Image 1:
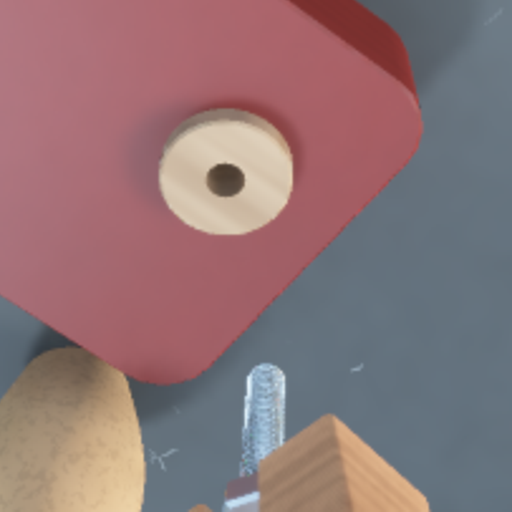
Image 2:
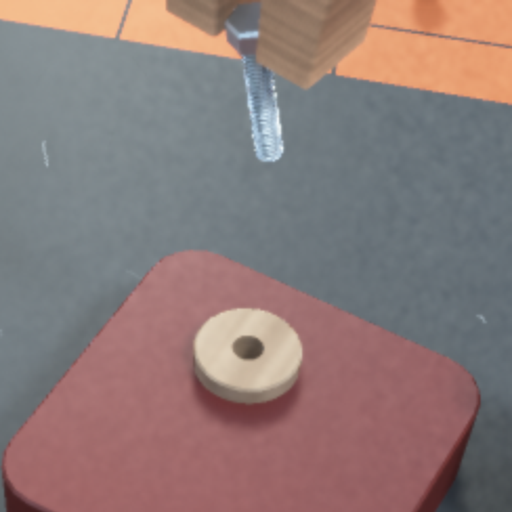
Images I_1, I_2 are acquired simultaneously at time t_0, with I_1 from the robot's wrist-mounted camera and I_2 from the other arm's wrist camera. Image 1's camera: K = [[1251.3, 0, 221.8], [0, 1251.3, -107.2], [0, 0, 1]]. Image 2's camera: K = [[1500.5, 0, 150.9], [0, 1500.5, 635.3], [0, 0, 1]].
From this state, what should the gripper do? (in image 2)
Swing the held object's tail end 10° right and 4° away from the camera, pivoting on its leading end. Move the held object 0.56 cm toward the camera. Then slide it straight in.
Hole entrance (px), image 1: (225, 180)
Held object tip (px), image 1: (266, 380)
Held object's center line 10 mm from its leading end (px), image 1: (263, 435)
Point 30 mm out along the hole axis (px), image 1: (217, 332)
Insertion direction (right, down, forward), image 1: [0.03, -0.34, 0.94]
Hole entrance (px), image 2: (248, 347)
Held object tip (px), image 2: (269, 152)
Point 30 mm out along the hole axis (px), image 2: (263, 210)
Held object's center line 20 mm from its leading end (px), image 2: (254, 42)
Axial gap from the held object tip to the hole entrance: 3.58 cm
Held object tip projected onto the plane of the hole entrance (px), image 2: (250, 321)
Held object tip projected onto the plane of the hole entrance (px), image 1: (266, 188)
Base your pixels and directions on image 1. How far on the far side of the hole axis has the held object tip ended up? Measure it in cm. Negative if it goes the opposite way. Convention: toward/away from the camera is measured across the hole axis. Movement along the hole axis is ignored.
0.11
